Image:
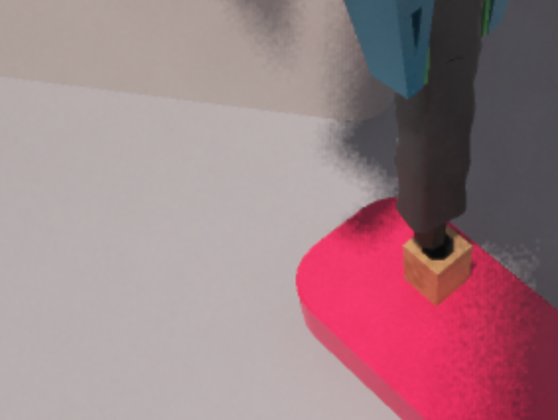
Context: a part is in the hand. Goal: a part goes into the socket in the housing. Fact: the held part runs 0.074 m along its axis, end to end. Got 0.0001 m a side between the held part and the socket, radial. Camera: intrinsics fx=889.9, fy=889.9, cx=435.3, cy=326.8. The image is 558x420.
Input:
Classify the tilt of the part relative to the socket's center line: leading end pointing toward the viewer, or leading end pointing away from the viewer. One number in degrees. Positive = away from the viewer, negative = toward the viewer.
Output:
-1.2

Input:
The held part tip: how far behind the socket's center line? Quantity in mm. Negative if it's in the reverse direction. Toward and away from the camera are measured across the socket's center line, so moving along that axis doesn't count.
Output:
+1.6

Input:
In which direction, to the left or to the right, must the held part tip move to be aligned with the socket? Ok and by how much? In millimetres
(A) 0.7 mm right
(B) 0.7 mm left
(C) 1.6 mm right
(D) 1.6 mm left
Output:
C

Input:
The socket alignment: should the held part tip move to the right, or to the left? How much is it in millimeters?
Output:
Right, 1.6 mm

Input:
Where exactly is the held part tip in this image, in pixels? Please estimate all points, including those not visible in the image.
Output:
[430, 238]

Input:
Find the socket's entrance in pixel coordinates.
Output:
[437, 245]

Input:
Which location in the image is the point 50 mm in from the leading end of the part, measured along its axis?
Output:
[437, 61]

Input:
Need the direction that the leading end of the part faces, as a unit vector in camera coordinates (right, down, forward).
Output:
[-0.03, 0.50, 0.86]

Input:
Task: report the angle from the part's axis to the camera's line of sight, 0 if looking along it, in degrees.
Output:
35.9°

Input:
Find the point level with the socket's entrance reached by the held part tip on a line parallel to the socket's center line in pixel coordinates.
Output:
[430, 239]

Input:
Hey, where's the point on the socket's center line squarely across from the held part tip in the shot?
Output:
[437, 245]
